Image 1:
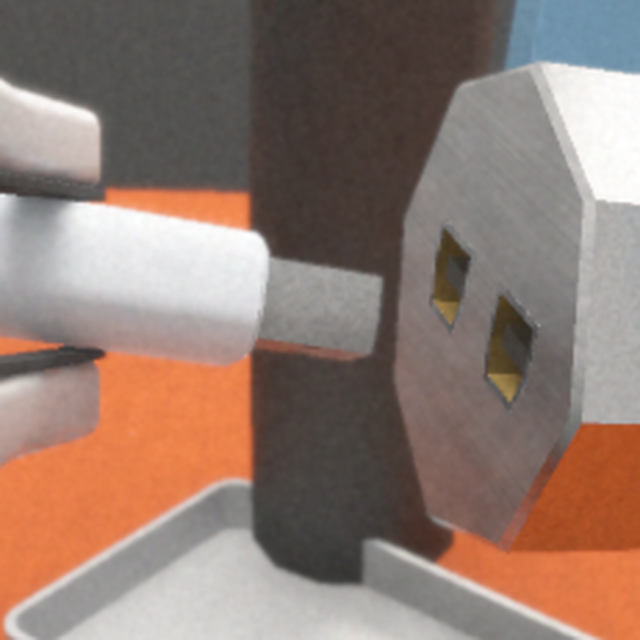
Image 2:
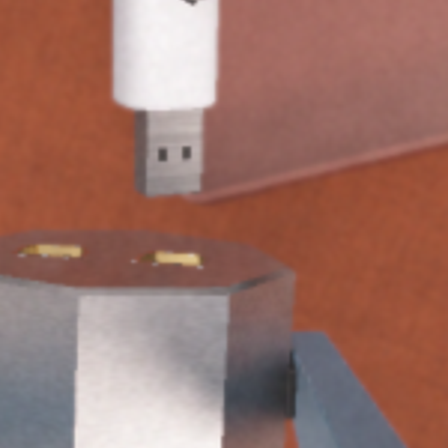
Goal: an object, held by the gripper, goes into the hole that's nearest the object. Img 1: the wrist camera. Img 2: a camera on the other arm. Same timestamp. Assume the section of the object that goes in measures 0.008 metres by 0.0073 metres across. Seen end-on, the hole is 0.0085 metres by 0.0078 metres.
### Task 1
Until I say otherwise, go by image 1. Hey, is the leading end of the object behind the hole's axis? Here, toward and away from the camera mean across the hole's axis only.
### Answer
No
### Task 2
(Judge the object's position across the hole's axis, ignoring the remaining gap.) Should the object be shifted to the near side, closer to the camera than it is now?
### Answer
No
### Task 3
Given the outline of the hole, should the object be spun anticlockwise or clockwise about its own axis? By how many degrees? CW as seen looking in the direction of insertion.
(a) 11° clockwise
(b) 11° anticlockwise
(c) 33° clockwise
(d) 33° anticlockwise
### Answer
c
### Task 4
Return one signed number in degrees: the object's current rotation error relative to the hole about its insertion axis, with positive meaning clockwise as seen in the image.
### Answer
-33
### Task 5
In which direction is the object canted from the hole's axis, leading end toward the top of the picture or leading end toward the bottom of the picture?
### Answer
Down
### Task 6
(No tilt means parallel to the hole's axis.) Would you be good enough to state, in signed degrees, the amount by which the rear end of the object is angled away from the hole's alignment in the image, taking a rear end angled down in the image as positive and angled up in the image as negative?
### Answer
-5°
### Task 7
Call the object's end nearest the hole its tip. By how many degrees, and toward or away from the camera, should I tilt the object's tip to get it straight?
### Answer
3 degrees, toward the camera.
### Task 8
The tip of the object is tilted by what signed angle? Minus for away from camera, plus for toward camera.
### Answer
-3°
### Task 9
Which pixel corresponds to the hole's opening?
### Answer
[449, 277]
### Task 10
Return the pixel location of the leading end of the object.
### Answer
[364, 320]
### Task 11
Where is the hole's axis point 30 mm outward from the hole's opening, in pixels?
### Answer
[142, 255]
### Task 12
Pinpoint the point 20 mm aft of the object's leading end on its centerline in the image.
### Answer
[157, 288]
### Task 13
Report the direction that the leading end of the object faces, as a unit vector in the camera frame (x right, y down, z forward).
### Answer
[0.85, 0.16, 0.50]
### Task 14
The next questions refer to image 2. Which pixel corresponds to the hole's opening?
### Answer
[173, 258]
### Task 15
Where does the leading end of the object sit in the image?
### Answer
[162, 189]
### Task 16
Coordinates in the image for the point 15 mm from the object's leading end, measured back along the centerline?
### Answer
[164, 80]
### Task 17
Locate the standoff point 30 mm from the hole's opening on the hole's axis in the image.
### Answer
[183, 33]
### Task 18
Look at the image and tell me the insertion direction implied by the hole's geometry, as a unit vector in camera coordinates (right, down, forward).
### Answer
[-0.03, 0.98, 0.22]
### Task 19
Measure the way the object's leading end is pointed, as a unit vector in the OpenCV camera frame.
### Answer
[0.00, 0.95, 0.31]
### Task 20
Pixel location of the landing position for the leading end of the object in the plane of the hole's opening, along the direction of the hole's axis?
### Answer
[160, 252]
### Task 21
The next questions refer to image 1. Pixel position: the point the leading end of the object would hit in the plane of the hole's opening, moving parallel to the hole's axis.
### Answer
[449, 325]
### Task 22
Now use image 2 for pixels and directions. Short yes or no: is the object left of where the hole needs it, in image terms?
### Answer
Yes
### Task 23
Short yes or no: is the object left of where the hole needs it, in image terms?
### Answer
Yes
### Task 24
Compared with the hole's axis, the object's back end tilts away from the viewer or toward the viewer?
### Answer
Toward
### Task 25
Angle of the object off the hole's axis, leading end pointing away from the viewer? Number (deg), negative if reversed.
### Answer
+6
